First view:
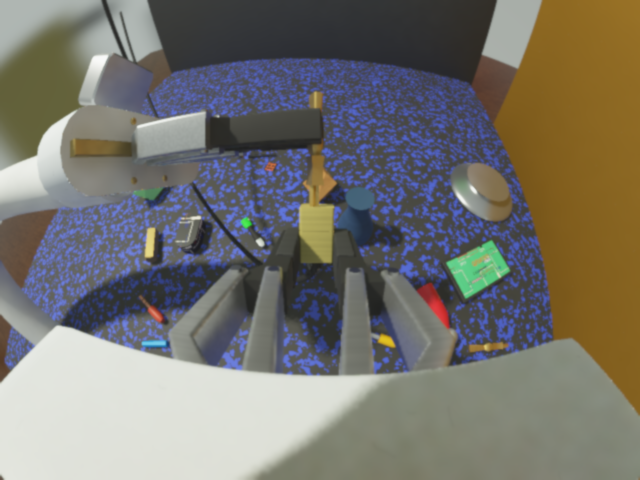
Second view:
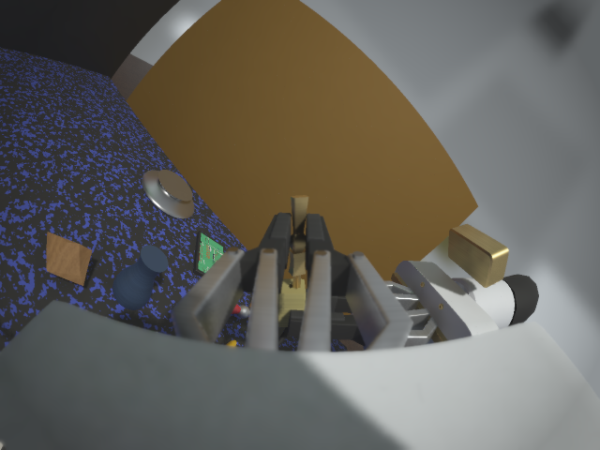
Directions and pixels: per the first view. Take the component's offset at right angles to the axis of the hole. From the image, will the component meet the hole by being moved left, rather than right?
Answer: No
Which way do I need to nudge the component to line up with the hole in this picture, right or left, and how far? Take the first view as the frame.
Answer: Right, 2 mm
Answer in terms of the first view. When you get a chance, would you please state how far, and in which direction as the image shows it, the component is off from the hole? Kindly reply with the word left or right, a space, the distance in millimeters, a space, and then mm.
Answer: left 2 mm
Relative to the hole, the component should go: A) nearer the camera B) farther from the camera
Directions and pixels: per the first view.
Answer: B
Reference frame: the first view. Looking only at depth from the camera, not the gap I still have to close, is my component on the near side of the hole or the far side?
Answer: It's on the near side.
